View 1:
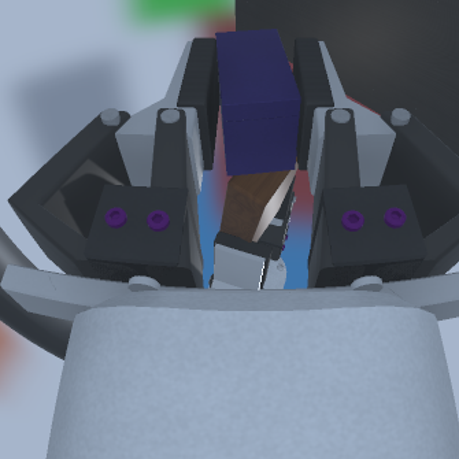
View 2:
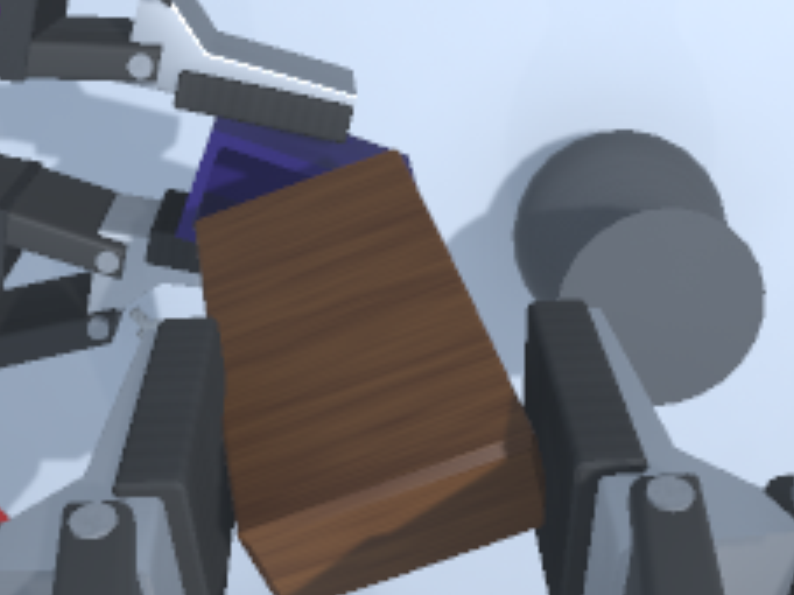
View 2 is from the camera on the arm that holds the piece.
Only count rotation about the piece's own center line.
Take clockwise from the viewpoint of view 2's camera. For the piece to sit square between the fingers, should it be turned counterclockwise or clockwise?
clockwise
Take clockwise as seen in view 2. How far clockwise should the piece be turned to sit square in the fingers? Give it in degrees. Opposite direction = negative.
13
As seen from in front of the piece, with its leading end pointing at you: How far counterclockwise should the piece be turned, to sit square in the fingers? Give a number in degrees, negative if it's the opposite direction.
13
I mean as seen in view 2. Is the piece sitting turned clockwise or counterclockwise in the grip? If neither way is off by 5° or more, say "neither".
counterclockwise
